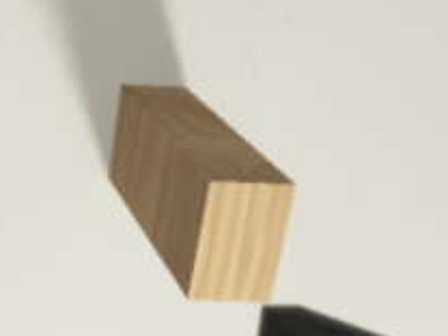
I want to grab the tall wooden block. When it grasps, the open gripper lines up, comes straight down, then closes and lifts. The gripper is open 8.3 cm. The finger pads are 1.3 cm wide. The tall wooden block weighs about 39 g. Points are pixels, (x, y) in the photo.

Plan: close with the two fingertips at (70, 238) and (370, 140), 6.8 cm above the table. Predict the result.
It's held firmly, and lifts cleanly.
